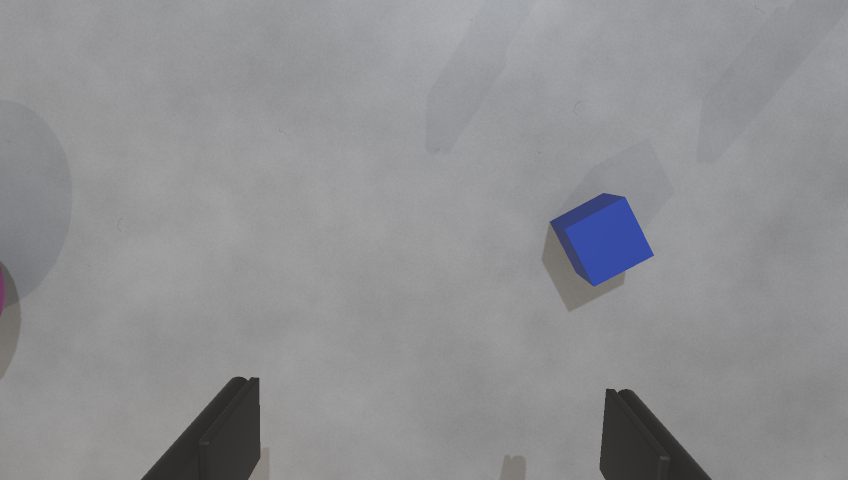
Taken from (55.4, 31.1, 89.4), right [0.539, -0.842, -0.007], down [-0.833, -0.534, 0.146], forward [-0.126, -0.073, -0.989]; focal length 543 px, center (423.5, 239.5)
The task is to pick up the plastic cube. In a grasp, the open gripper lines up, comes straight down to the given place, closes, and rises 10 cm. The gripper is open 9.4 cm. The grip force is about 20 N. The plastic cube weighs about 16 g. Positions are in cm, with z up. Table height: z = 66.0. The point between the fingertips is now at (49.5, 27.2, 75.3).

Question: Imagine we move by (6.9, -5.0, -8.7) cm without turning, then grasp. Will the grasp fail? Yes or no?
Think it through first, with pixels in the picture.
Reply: Open fingertips: (505, 253) and (727, 260)
Their height above the table: 0.6 cm
Way in: clear.
The fingers overlap it by 2.0 cm from their tips.
Width at the pads: 3.1 cm
Once gripped, the pads press on it about 10° from head-on.
Weight: about 16 g
Center of mass: (599, 237), 0.7 cm horizontally from the middle of where it's gripped
The pads can hold that.
Answer: No

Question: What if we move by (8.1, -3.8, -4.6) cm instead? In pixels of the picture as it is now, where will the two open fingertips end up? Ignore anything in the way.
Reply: (514, 226) and (787, 235)

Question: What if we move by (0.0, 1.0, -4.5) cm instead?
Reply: (273, 343) and (537, 352)
